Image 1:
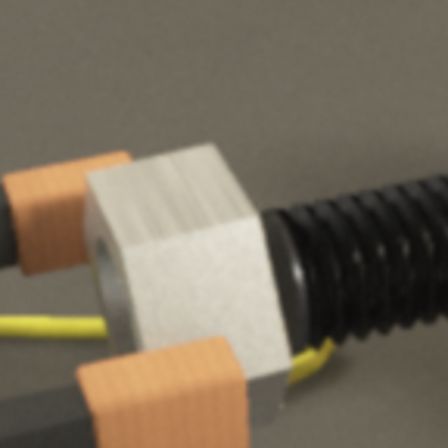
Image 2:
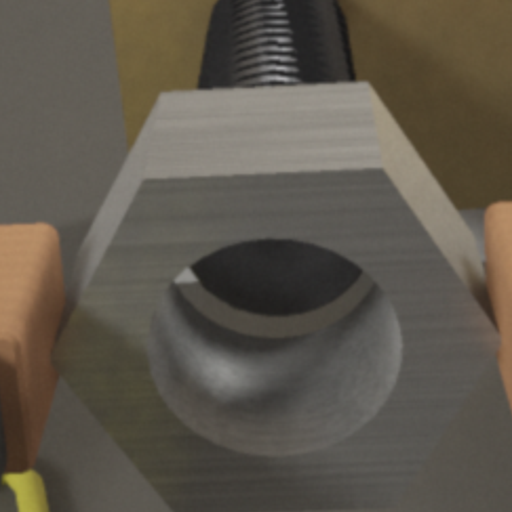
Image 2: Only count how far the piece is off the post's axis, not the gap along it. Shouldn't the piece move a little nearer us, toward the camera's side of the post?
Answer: No
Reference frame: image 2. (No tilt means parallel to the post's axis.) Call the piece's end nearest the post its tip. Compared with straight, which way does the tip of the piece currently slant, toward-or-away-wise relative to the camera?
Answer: Toward the camera
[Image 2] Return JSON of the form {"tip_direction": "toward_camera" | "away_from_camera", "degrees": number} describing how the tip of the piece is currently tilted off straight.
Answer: {"tip_direction": "toward_camera", "degrees": 2}
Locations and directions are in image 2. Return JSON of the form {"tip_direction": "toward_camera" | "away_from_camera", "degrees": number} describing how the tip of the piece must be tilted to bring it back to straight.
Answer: {"tip_direction": "away_from_camera", "degrees": 2}
